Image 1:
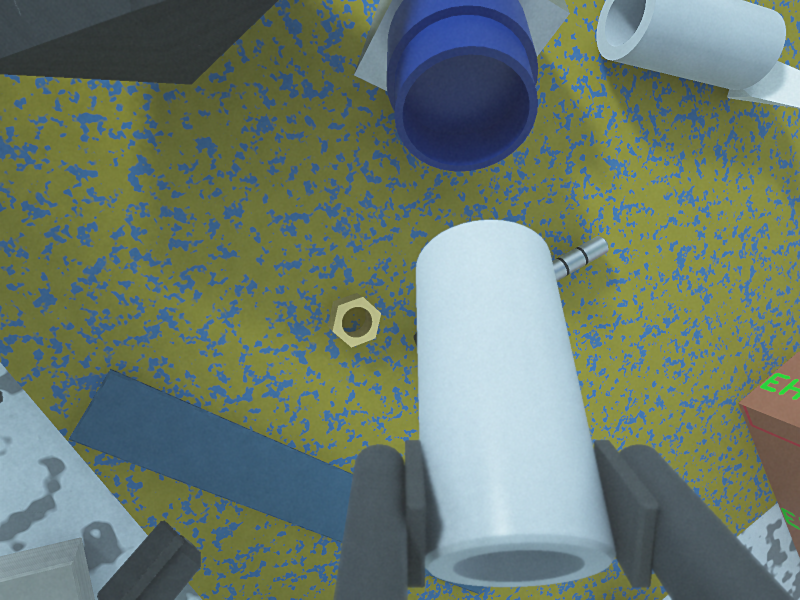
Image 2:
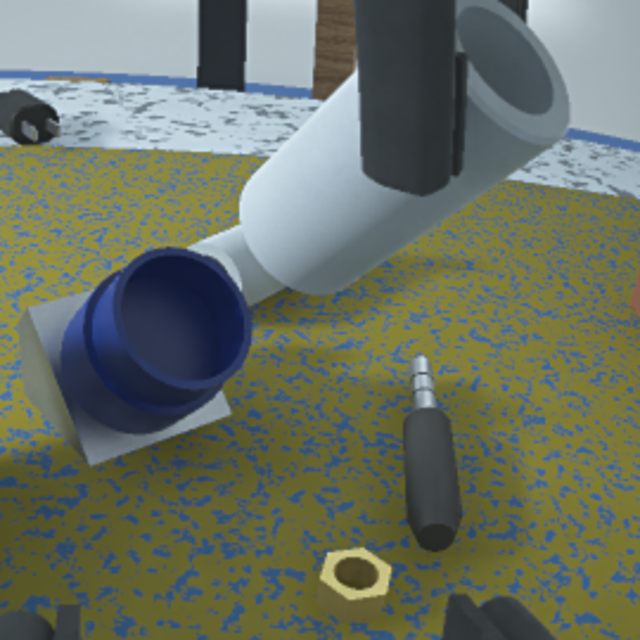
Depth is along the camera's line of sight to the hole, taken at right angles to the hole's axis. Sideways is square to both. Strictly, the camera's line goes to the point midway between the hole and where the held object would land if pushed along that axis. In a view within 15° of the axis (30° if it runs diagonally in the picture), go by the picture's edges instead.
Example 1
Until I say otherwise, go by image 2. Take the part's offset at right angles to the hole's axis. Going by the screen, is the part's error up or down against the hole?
The error is down on the screen.
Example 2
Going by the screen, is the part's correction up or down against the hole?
The correction is up on the screen.
